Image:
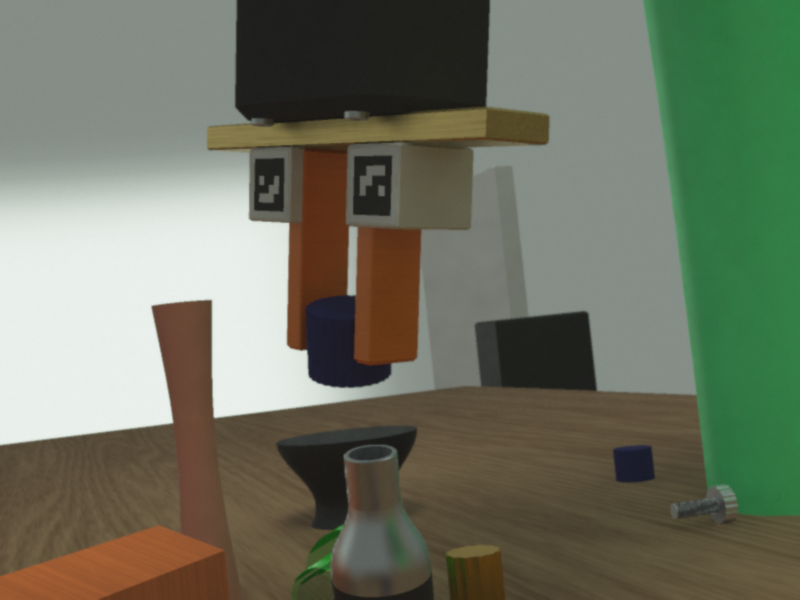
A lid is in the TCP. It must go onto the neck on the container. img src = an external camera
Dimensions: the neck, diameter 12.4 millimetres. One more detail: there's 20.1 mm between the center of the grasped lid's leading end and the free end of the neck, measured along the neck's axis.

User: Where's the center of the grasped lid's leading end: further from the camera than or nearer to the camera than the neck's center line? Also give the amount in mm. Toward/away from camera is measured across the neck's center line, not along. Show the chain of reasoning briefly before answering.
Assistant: Leading end at [349, 372], neck at [370, 453]
Gap along the axis ≈ 20.1 mm
Pushed straight on, it lands at [358, 457]
Its miss has a component of 3.2 px nearer to the camera
Scale that way ≈ 1.39 px/mm
Offset = 3.2 / 1.39 = 2.3 mm
Final answer: 2.3 mm nearer
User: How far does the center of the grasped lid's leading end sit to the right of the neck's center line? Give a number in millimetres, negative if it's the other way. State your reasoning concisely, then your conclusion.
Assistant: Leading end at [349, 372], neck at [370, 453]
Gap along the axis ≈ 20.1 mm
Pushed straight on, it lands at [358, 457]
Its miss has a component of 12.7 px to the left
Scale that way ≈ 4.34 px/mm
Offset = 12.7 / 4.34 = 2.9 mm
Final answer: -2.9
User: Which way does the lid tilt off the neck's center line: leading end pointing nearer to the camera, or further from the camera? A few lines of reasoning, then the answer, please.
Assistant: If it were straight, the lid would be seen about 76° from end-on
It's seen about 70° from end-on
Its back end leans 76 - 70 = 6° nearer to the camera, so its leading end points further from the camera
Final answer: Further
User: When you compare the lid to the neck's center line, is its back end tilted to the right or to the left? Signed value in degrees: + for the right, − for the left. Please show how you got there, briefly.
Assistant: Leading end at [349, 372]
10 mm back along its center line: [348, 330]
If it were straight, that would be at [345, 329]
The difference has a component of 3.1 px to the right
At about 4.47 px/mm, that's 3.1 / 4.47 = 0.7 mm
Its back end leans asin(0.7 / 10) = 4° that way, so its leading end points to the left
Final answer: 4
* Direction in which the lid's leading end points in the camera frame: [0.01, 0.96, 0.29]
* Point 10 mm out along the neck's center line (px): [366, 411]
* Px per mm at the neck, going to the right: 4.3
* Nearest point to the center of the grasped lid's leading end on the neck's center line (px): [362, 369]
